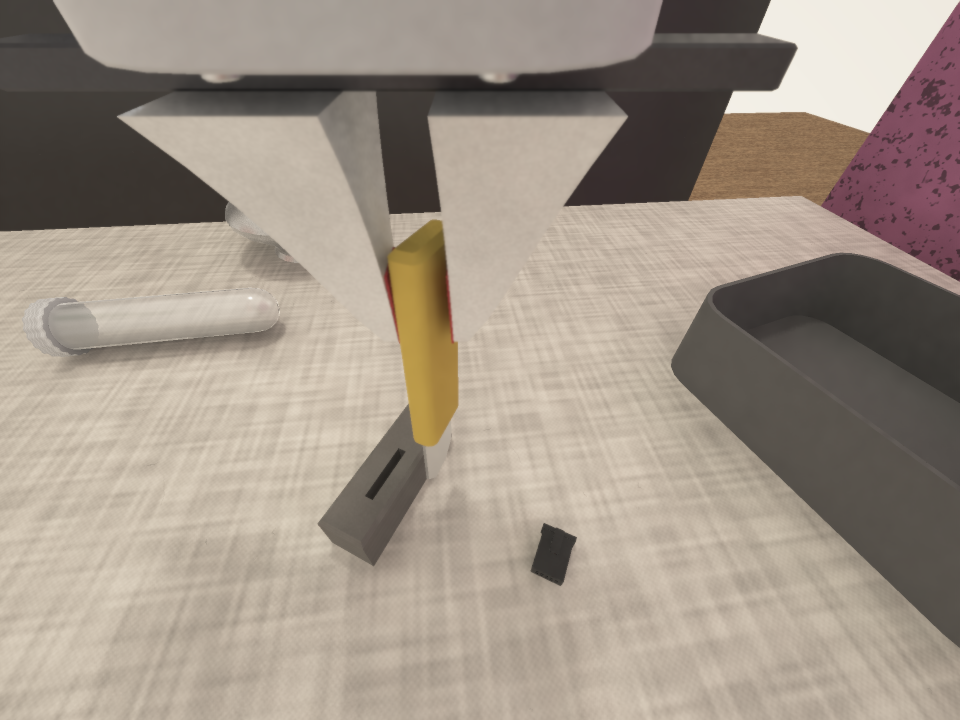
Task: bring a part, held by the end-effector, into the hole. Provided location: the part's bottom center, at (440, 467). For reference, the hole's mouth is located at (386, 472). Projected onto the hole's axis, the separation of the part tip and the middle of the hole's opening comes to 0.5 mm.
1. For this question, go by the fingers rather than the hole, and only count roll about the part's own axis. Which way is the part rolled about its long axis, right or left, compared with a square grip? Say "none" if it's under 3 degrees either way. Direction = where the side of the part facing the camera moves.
left
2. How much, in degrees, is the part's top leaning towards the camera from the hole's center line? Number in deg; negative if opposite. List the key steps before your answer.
If it were straight, the part would be seen about 28° from end-on
It's seen about 32° from end-on
Its top leans 32 - 28 = 4° away from the camera, so its bottom points towards the camera
Final answer: -4
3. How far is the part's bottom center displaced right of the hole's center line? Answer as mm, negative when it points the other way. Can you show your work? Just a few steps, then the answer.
Bottom at (440, 467), hole at (386, 472)
Gap along the axis ≈ 0.5 mm
Pushed straight in, it lands at (440, 467)
Its miss has a component of 53.9 px right
Scale that way ≈ 2.42 px/mm
Offset = 53.9 / 2.42 = 22.3 mm
Final answer: 22.3
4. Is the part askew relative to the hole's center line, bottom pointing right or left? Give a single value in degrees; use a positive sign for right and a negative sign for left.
-2
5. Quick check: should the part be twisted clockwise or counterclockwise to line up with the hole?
clockwise
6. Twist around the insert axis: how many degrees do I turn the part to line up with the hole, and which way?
4°, clockwise
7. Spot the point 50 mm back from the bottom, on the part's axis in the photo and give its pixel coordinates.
(434, 386)
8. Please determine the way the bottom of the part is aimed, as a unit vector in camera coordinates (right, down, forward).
[-0.03, 0.74, 0.67]
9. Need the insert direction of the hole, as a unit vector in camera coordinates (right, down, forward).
[-0.01, 0.70, 0.71]
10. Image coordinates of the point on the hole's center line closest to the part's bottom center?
(386, 472)
